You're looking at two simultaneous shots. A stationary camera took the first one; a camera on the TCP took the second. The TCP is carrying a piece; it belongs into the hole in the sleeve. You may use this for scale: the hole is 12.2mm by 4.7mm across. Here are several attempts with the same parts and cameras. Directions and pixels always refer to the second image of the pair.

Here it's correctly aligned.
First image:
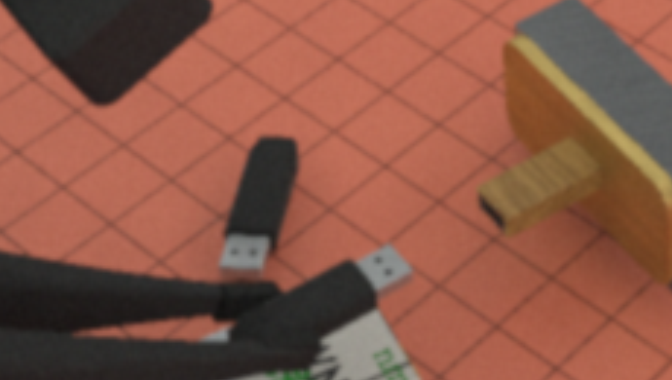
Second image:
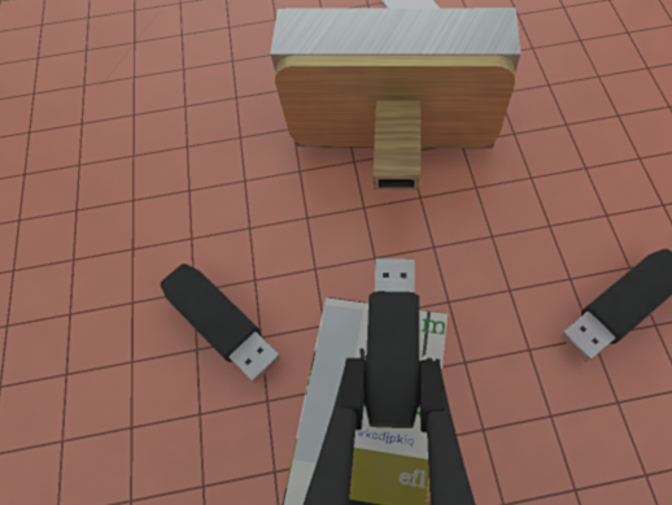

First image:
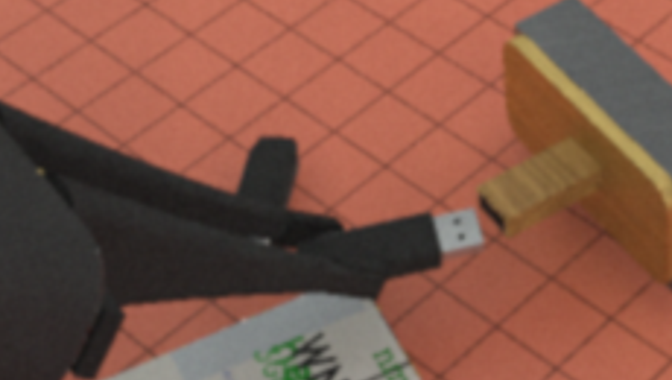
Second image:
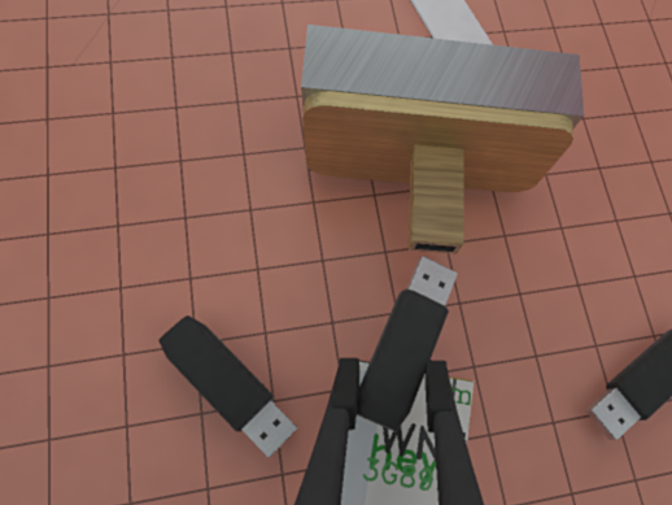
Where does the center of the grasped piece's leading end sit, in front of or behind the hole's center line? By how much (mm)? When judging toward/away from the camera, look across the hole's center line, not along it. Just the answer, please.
2.2 mm behind
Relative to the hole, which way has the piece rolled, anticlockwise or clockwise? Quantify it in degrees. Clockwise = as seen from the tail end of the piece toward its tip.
8° clockwise
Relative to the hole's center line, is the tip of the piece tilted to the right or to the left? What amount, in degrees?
19° right
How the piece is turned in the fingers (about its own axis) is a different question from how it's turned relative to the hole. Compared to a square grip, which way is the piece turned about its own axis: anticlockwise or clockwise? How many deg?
16° clockwise
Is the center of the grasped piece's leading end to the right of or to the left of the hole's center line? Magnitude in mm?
0.9 mm right
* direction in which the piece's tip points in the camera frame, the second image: [0.39, -0.88, 0.29]
